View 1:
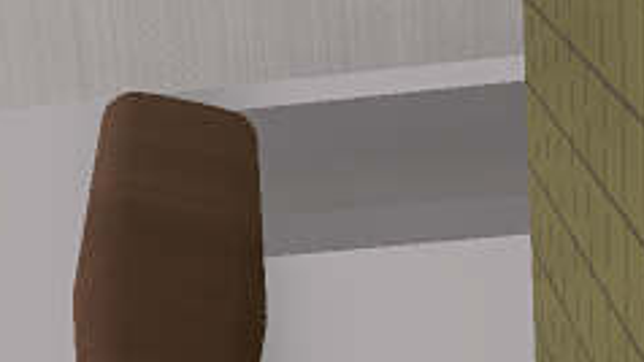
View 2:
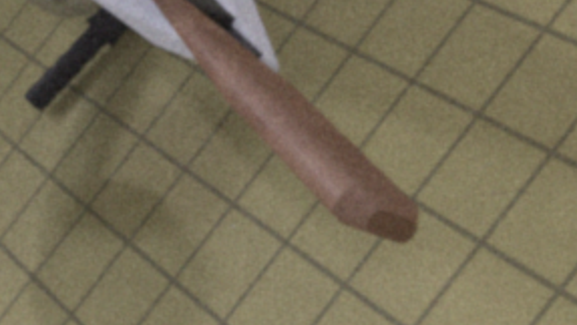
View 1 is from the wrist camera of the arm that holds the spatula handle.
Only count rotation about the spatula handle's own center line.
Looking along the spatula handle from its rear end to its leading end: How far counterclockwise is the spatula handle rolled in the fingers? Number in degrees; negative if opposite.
-13.6
